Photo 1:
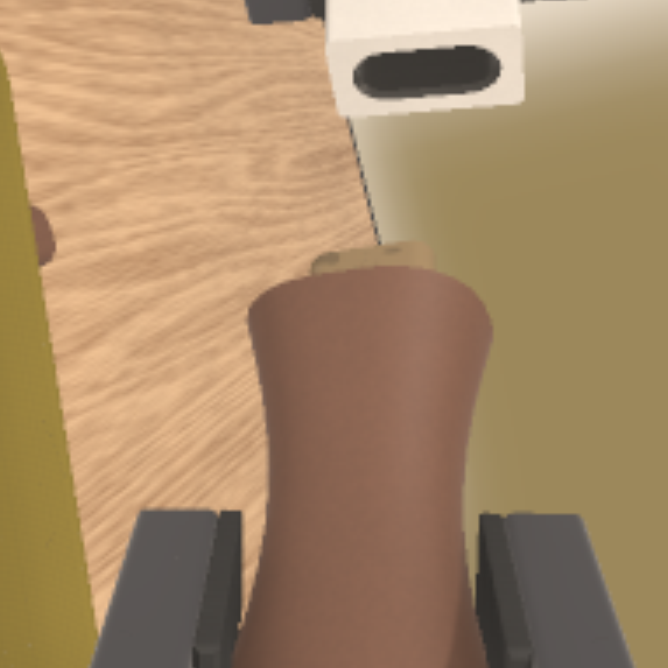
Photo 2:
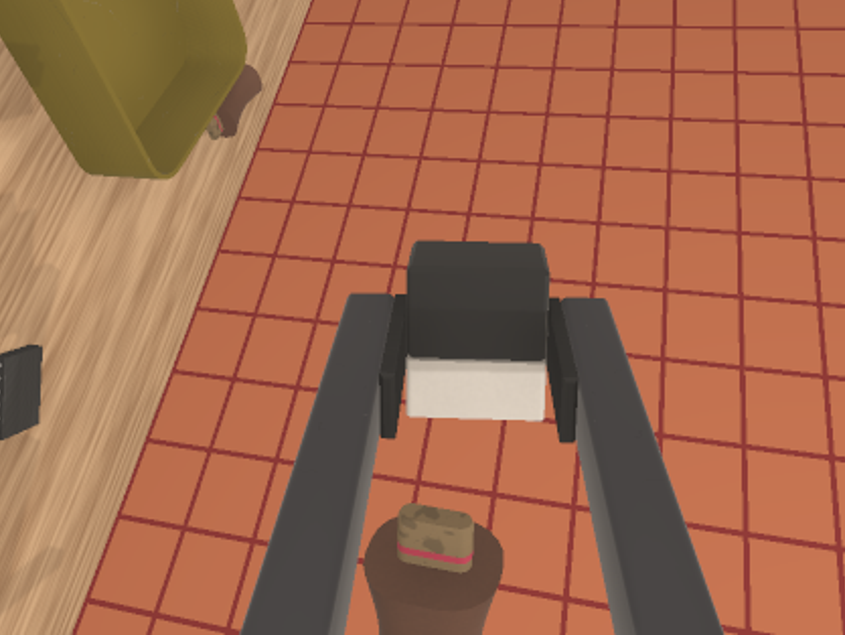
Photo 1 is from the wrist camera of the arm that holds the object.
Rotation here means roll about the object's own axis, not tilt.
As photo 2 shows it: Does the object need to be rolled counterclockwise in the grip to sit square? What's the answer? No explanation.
yes

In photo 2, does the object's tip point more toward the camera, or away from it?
toward

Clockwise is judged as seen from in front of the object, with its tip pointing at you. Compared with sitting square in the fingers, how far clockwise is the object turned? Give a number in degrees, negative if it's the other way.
18.1
